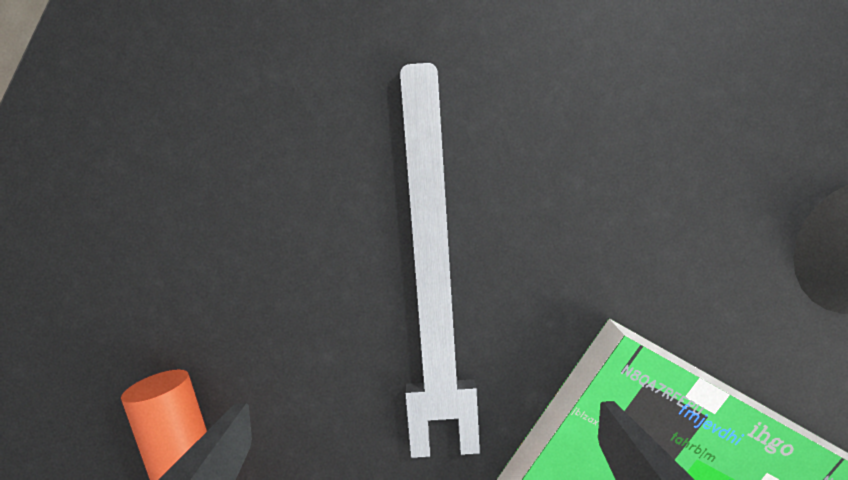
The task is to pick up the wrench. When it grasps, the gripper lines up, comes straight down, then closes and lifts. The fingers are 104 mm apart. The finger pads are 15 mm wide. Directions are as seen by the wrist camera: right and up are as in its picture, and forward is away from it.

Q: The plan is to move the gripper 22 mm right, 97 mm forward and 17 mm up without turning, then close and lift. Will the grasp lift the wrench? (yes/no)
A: no

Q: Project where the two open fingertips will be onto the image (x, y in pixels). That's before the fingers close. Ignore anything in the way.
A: (361, 318) and (576, 316)

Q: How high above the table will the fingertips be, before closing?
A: 14 mm

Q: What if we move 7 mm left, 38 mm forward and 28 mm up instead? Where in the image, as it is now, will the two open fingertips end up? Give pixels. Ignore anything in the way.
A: (266, 310) and (546, 308)

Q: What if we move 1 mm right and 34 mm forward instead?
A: (283, 389) and (568, 387)
